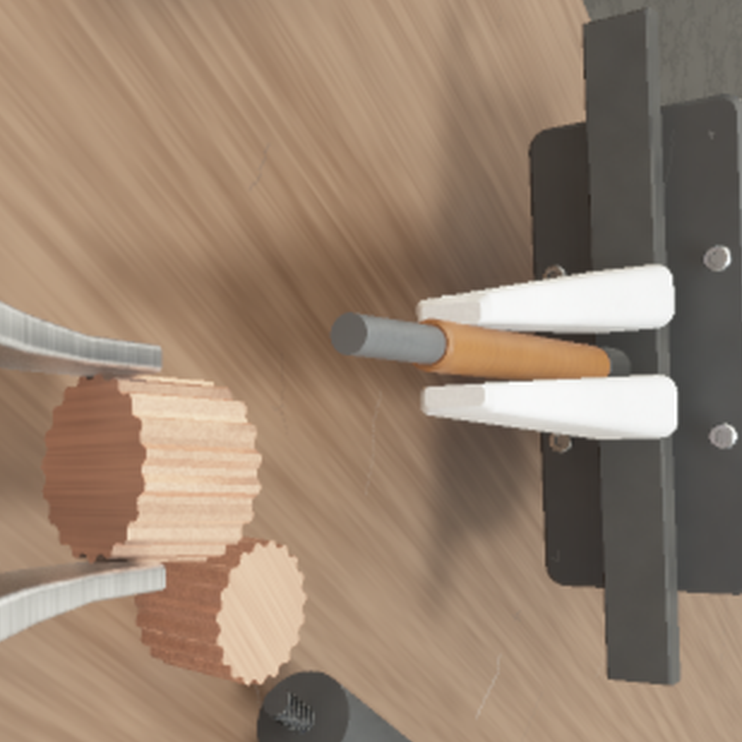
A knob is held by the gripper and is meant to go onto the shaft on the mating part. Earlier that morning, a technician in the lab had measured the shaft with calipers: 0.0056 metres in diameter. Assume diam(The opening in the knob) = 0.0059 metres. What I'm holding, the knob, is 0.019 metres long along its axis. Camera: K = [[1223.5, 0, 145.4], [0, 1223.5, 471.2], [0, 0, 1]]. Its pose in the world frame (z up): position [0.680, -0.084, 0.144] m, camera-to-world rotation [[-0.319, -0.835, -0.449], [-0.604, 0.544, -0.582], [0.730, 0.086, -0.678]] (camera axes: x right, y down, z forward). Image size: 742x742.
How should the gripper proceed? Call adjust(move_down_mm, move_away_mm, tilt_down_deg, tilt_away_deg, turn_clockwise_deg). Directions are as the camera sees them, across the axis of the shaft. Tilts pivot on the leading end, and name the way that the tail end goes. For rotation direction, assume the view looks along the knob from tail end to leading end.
adjust(-19.6, -18.1, 1, -13, 0)
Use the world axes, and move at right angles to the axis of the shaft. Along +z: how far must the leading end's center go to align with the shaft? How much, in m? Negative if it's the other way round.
0.0180
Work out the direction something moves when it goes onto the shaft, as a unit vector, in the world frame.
[-0.54, -0.84, -0.04]
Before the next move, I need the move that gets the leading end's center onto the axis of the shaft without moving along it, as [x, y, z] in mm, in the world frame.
[16.3, -11.2, 18.0]
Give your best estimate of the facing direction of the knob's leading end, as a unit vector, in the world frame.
[-0.54, -0.82, 0.19]
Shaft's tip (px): [348, 333]
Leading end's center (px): [202, 470]
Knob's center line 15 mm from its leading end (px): [113, 468]
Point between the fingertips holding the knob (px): [131, 468]
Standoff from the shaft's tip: 0.0067 m
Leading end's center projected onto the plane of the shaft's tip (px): [231, 470]
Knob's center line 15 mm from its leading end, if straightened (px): [130, 472]
